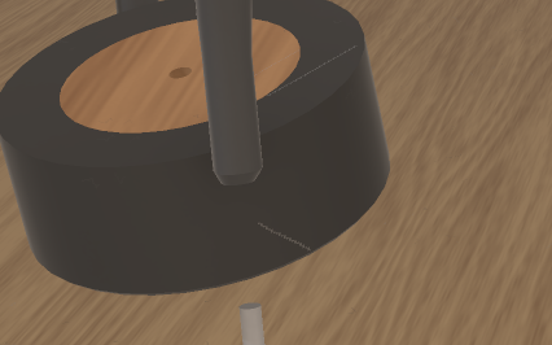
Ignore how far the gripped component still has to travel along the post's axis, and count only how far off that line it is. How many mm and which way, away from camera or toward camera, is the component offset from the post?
10 mm away from the camera.
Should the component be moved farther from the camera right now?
No
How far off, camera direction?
10 mm too far from the camera.
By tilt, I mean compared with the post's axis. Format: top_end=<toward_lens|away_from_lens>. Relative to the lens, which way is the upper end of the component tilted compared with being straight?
top_end=toward_lens
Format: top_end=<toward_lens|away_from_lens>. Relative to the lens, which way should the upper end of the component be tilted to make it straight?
top_end=away_from_lens
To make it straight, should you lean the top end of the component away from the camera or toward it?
away
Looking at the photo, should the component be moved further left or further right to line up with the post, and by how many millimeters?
Further right, 4 mm
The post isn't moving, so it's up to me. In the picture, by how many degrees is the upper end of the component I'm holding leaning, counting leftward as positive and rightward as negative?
7°
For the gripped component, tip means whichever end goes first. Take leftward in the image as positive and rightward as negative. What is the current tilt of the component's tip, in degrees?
-7°
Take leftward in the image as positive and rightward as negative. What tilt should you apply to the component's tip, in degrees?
7°
